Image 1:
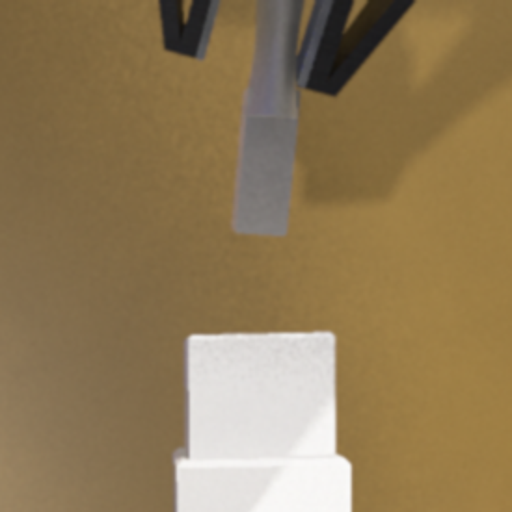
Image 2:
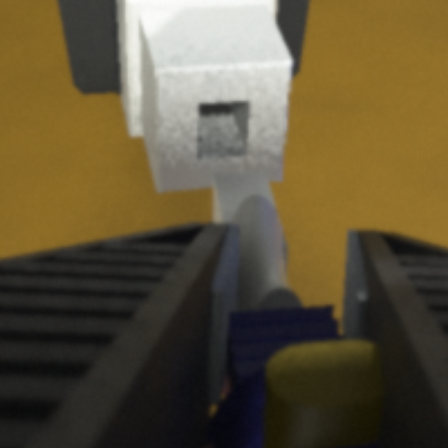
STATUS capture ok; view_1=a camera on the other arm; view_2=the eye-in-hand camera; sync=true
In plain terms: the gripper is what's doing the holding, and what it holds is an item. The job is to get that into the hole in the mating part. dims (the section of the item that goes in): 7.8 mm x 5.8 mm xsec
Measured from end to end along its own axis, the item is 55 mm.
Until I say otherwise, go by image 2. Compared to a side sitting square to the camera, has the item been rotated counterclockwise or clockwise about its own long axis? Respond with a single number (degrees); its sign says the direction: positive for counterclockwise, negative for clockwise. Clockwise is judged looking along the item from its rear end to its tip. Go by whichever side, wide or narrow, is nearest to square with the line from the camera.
-12
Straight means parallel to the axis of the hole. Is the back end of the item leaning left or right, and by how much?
Left, 2°
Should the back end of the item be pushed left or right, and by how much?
Right, 2°
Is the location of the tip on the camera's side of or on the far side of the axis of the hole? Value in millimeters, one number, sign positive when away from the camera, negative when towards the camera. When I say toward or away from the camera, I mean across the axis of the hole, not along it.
1.0
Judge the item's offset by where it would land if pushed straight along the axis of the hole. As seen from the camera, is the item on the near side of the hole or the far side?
far
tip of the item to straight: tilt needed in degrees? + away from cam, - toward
-10°
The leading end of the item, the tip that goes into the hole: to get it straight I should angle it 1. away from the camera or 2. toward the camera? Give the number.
2
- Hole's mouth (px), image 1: [254, 335]
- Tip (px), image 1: [258, 232]
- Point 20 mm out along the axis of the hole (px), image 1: [253, 161]
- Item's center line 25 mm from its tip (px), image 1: [279, 4]
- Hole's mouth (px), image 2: [223, 130]
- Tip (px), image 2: [238, 201]
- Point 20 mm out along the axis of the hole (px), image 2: [259, 239]
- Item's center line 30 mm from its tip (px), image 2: [280, 374]
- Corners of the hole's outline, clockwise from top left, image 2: [198, 103], [250, 100], [247, 155], [197, 159]
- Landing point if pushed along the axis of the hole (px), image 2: [218, 138]
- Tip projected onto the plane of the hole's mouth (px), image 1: [258, 336]
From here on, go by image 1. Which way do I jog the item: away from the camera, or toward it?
toward
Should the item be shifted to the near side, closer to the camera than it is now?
Yes
